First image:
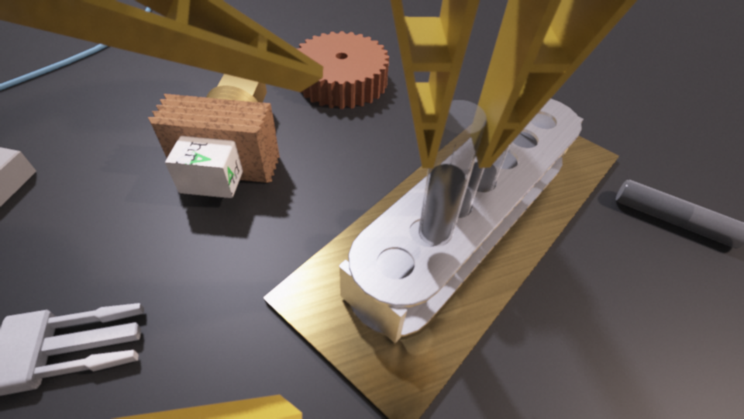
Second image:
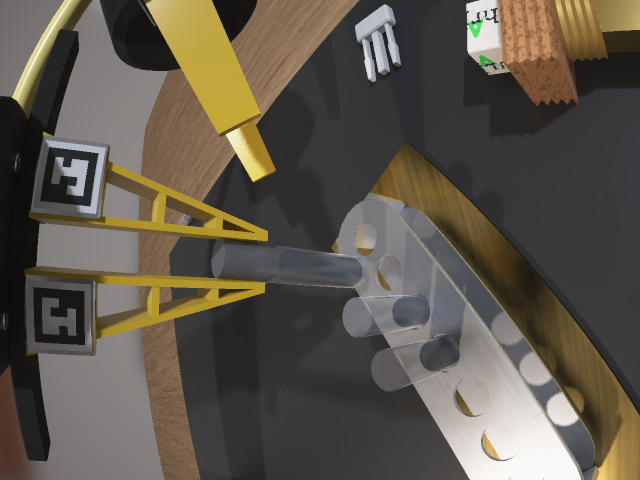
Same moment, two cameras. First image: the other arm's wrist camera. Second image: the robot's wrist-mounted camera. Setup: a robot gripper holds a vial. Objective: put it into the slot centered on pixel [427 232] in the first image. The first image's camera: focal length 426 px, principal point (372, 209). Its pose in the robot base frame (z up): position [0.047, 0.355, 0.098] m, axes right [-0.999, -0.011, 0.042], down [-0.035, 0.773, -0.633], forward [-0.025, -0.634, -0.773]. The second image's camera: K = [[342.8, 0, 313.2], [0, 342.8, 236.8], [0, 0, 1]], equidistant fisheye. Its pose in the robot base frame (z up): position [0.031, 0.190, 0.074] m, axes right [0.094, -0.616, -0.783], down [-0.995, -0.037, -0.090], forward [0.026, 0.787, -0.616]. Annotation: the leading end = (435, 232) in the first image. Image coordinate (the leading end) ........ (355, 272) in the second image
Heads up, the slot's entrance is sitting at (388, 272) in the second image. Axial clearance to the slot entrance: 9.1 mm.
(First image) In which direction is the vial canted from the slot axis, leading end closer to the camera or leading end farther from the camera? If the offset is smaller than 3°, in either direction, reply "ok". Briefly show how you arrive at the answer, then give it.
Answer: If it were straight, the vial would be seen about 38° from end-on
It's seen about 33° from end-on
Its rear end leans 38 - 33 = 5° closer to the camera, so its leading end points farther from the camera
So: farther
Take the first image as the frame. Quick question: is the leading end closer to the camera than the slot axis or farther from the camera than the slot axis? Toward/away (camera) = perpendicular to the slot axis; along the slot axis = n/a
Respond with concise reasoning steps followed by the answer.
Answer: The first image: leading end at (435, 232), slot at (427, 232)
The second image: leading end at (355, 272), slot at (388, 272)
Let g be the gap along the axis, d the offset away from the first image's camera, and s the offset to the right in the first image
s ≈ 2.6 mm
In the first image it looks 0.3 mm out along the axis: 0.61 g + 0.79 d - 0.01 s = 0.3
In the second image it looks 11.2 mm out along the axis: 0.63 g - 0.72 d + 0.28 s = 11.2
Solving: g = 9.1 mm, d = -6.6 mm
So: closer
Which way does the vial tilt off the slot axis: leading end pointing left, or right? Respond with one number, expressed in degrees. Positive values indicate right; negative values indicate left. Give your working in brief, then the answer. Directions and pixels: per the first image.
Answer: Leading end at (435, 232)
30 mm back along its center line: (448, 172)
If it were straight, that would be at (452, 166)
The difference has a component of 2.4 px left
At about 3.8 px/mm, that's 2.4 / 3.8 = 0.6 mm
Its rear end leans asin(0.6 / 30) = 1° that way, so its leading end points right
So: 1
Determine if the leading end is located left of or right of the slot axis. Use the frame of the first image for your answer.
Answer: right
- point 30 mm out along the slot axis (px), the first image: (441, 171)
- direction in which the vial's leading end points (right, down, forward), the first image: [0.00, 0.58, 0.82]
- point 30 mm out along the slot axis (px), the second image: (323, 271)
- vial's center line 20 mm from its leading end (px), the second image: (308, 267)
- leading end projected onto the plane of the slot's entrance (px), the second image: (373, 272)
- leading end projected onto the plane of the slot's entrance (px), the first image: (431, 248)
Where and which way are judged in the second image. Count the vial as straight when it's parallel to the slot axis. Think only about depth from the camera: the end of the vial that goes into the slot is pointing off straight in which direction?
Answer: Toward the camera
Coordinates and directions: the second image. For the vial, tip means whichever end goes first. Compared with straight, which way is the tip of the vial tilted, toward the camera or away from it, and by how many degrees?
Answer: Toward the camera, 4°
